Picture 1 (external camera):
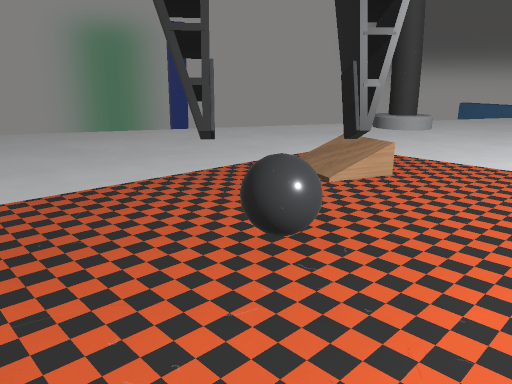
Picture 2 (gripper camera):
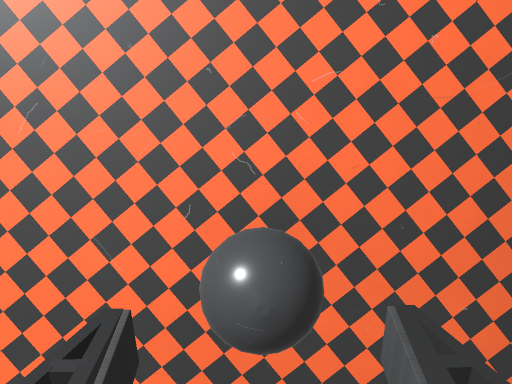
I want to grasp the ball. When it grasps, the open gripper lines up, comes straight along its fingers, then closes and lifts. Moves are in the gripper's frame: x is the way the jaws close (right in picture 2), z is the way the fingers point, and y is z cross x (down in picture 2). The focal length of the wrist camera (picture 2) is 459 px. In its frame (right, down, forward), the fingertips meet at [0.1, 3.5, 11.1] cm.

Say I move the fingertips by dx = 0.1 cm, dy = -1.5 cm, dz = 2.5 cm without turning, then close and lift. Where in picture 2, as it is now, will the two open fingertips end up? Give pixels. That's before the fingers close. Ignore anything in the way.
[154, 232] and [370, 229]

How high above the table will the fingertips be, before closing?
2.6 cm

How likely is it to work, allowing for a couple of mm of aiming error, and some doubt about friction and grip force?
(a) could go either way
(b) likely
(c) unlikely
c

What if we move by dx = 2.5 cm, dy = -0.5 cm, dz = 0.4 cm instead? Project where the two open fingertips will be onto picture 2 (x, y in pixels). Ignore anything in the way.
[238, 307] and [483, 304]

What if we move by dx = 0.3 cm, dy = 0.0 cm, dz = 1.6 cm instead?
[159, 293] and [378, 291]

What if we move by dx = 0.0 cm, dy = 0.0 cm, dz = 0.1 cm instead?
[136, 332] and [382, 329]
